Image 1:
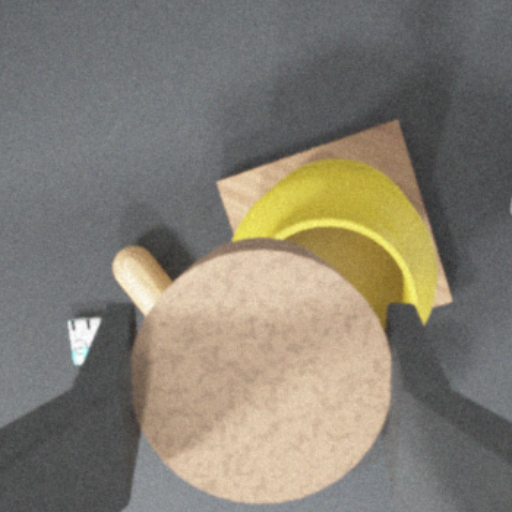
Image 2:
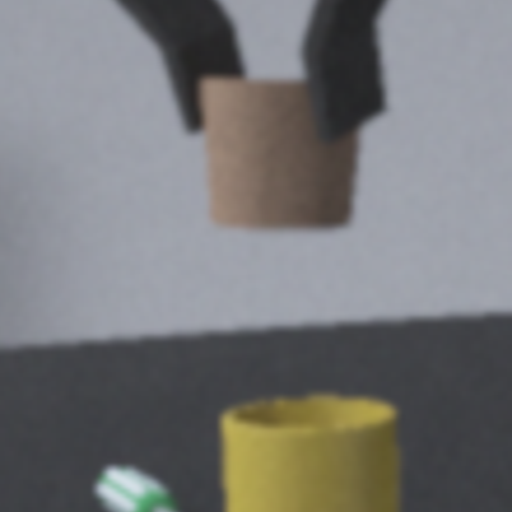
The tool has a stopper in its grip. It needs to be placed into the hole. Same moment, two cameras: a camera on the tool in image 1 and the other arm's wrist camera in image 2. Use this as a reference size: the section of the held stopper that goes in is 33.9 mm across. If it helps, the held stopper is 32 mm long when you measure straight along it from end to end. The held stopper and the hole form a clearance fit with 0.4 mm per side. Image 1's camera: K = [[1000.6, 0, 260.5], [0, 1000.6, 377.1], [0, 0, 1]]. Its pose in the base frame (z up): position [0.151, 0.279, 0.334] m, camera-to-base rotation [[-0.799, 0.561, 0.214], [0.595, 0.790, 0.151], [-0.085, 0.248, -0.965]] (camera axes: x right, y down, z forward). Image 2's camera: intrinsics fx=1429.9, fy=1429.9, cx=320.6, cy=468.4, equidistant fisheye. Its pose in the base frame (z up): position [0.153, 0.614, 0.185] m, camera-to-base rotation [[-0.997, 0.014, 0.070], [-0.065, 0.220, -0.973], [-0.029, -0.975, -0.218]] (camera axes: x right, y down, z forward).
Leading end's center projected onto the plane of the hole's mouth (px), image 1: [278, 289]
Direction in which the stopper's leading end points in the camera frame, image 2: [-0.03, 0.96, 0.28]
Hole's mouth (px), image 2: [309, 413]
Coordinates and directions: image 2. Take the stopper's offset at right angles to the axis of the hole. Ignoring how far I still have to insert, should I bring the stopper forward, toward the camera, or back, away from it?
I should bring it forward.
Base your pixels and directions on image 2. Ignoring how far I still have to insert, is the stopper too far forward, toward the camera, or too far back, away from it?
It's too far back.
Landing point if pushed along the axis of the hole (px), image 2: [287, 406]
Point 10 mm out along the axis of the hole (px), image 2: [308, 368]
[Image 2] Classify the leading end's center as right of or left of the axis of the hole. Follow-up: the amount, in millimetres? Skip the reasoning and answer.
5.0 mm left
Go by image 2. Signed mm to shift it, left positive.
-5.0 mm
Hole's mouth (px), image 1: [327, 309]
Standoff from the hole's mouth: 41.5 mm
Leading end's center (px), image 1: [261, 330]
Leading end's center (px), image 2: [281, 222]
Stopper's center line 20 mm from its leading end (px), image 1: [261, 360]
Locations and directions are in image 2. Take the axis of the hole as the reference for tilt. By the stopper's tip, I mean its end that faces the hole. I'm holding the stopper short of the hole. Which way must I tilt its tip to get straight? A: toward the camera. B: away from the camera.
A
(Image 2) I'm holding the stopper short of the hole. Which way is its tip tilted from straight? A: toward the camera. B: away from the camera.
B
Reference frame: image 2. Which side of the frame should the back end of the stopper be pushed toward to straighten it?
Left
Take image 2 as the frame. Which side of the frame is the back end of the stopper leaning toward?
Right
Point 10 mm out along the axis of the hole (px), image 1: [326, 319]
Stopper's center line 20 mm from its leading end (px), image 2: [283, 132]
